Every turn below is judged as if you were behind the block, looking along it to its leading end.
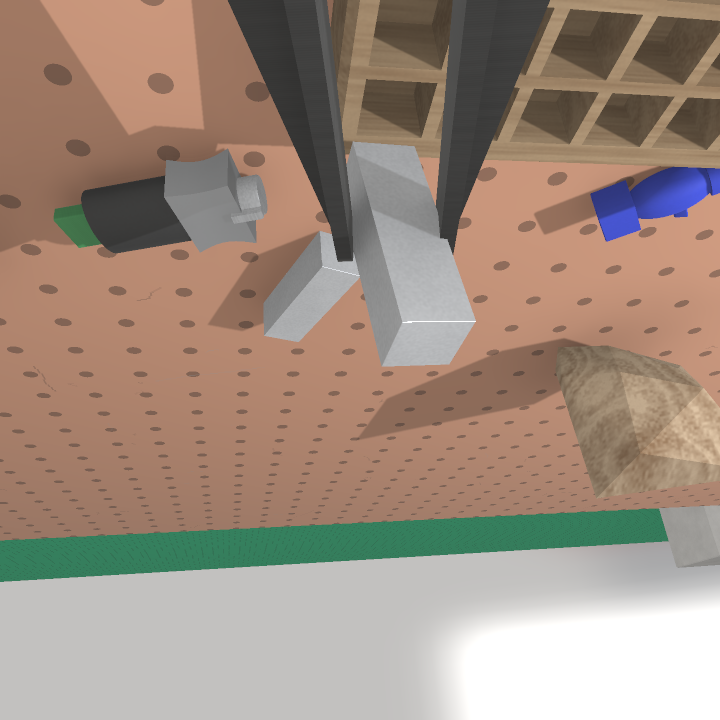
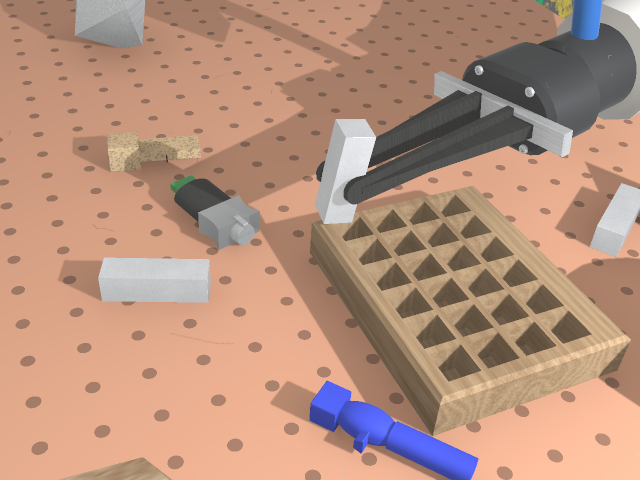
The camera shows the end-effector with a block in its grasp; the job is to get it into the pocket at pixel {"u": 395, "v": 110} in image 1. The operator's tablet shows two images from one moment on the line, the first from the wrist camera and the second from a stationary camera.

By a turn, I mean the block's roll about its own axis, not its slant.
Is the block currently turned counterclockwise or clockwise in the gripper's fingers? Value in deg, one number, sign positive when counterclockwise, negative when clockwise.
-17

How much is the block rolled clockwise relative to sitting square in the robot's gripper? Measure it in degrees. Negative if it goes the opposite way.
+17
